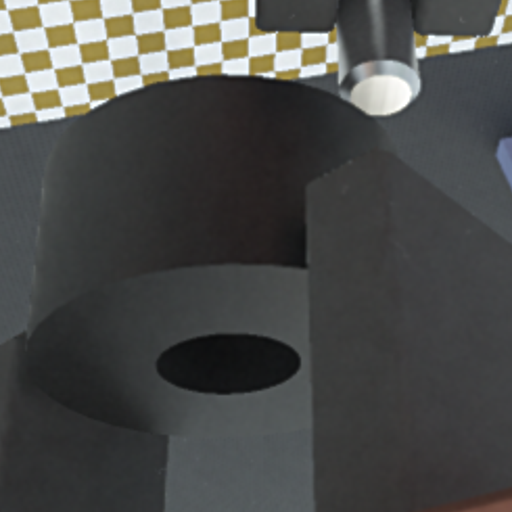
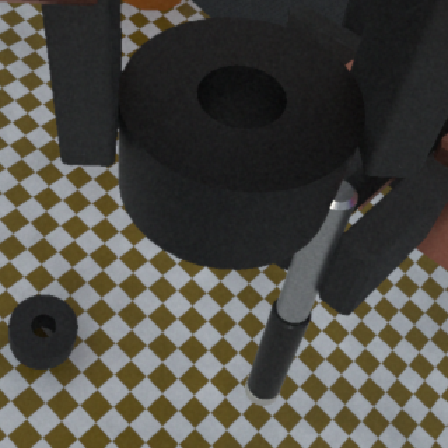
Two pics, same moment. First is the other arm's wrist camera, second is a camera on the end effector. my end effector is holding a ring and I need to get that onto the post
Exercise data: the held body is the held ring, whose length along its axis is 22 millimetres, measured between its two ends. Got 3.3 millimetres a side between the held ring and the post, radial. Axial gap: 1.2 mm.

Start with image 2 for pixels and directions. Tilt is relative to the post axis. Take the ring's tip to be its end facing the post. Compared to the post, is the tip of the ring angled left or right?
Left.
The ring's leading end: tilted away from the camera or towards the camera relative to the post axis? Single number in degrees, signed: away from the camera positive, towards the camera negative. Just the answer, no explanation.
2
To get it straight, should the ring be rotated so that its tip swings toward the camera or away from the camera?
Toward the camera
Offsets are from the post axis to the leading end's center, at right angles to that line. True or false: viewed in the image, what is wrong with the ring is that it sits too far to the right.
False
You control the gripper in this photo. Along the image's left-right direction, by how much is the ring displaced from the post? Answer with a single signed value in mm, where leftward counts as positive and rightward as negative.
+21.5 mm
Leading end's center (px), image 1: (224, 190)
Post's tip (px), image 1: (380, 95)
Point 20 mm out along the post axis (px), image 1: (394, 261)
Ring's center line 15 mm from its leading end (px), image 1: (227, 306)
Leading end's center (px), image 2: (224, 181)
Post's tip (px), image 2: (337, 190)
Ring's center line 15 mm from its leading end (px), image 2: (235, 125)
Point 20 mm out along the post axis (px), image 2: (368, 111)
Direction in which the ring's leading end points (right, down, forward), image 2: [-0.04, 0.54, 0.84]
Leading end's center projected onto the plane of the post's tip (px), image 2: (223, 185)
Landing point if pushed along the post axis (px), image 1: (225, 182)
